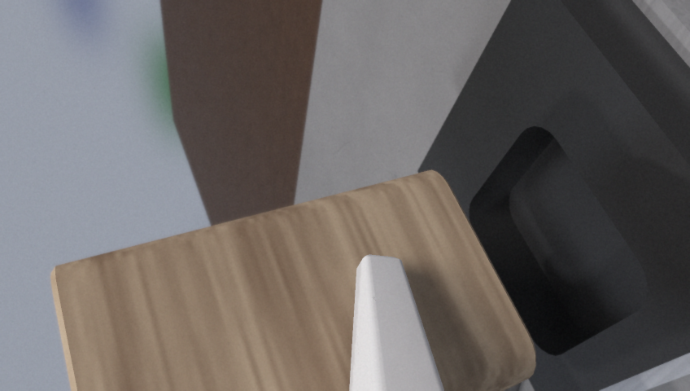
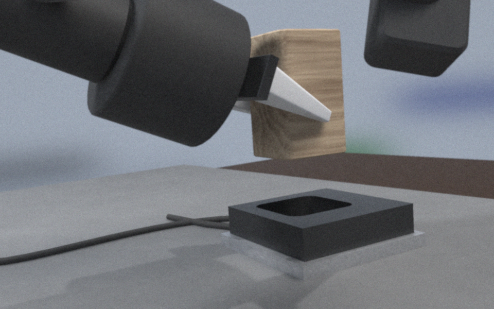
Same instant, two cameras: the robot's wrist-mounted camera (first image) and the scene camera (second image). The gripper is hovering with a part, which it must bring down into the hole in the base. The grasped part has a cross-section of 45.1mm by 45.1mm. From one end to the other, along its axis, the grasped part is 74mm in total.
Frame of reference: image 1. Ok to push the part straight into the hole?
Not yet. Move the part 3.7 mm toward the top of the picture and 7.3 mm to the far side. Then push it straight in.
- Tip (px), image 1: [447, 295]
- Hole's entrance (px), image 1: [541, 246]
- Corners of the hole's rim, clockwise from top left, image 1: [537, 111], [662, 296], [545, 363], [461, 212]
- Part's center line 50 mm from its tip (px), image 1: [226, 372]
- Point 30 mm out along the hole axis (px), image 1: [442, 279]
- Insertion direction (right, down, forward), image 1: [0.90, -0.23, 0.36]
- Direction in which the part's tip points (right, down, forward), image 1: [0.90, -0.23, 0.36]
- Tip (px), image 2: [298, 154]
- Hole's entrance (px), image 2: [303, 205]
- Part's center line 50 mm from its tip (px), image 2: [294, 73]
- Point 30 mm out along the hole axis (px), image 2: [300, 159]
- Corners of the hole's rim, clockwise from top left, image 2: [251, 206], [310, 194], [357, 204], [294, 217]
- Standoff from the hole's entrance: 34.1 mm
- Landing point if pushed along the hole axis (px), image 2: [302, 207]
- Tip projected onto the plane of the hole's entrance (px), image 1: [565, 254]
